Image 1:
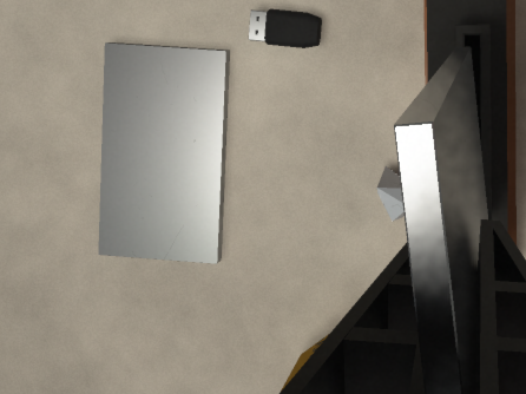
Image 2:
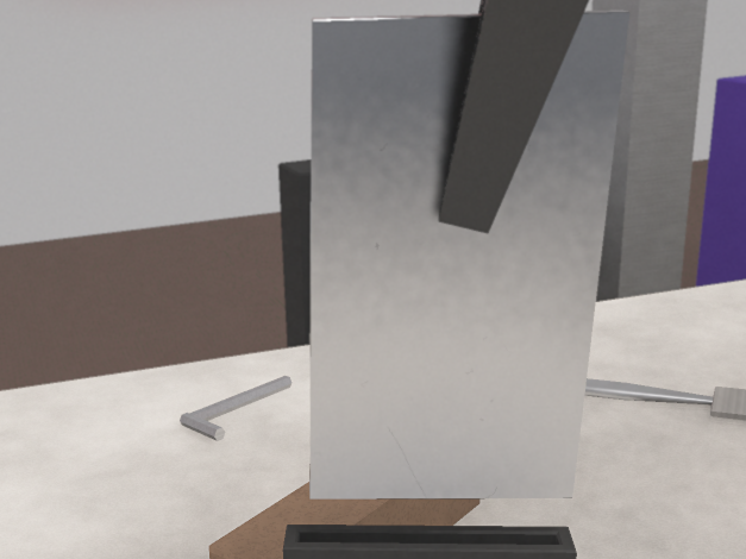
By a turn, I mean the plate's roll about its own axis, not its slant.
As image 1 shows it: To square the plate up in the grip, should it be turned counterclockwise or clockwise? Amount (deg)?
Clockwise, 9°
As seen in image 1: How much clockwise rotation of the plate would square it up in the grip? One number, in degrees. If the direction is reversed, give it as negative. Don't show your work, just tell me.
9
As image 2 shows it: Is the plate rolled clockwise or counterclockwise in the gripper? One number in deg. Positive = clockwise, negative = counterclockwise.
-9
